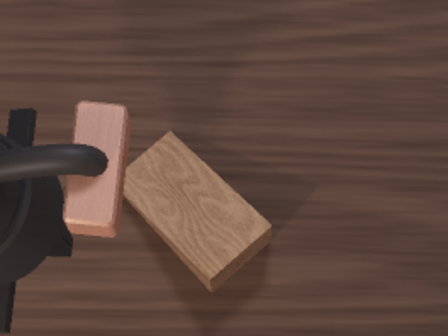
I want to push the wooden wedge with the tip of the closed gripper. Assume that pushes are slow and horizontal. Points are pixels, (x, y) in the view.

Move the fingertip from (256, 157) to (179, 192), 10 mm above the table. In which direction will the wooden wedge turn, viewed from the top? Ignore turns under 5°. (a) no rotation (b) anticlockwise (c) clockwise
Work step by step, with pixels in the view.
In the view, it goes mostly left.
The center of mass is at (204, 222).
The push's line passes above the center of mass.
Pushing left, above the center of mass, turns it counterclockwise.
Answer: b
